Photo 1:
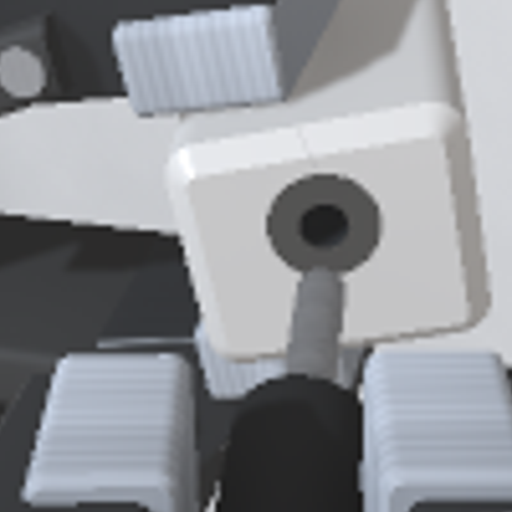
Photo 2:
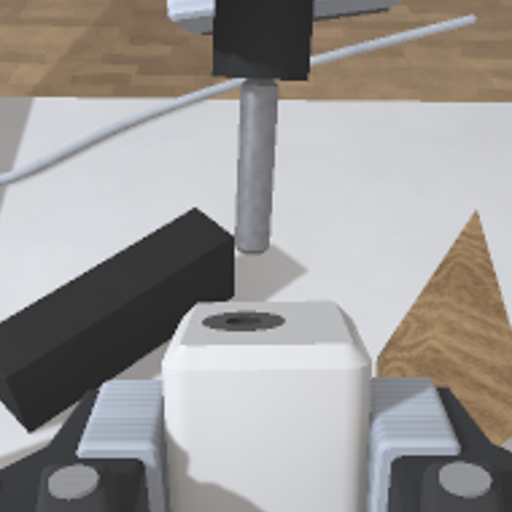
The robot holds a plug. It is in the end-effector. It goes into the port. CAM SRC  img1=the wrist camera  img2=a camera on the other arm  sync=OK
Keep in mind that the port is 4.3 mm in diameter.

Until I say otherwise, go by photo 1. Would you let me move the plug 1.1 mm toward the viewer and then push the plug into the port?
Not yet. Swing the plug's tail end 3 degrees to the right and 5 degrees toward the viewer, pivoting on its tip. Then make that move, and slide it straight in.
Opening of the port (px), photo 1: (324, 226)
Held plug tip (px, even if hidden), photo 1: (322, 285)
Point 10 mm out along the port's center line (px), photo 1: (321, 285)
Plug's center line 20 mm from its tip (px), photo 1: (299, 448)
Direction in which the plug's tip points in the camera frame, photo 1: [0.14, -0.64, 0.76]
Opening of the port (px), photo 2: (243, 321)
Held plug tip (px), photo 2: (251, 252)
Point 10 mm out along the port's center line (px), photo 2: (241, 234)
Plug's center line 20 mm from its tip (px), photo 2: (261, 57)
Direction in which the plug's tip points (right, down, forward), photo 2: [-0.04, 0.91, 0.41]
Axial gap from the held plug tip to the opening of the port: 8.1 mm
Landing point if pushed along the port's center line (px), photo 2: (252, 321)
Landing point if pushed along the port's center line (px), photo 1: (323, 237)

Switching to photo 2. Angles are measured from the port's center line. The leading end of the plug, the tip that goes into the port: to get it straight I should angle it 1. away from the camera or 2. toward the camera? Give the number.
2

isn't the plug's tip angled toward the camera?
no
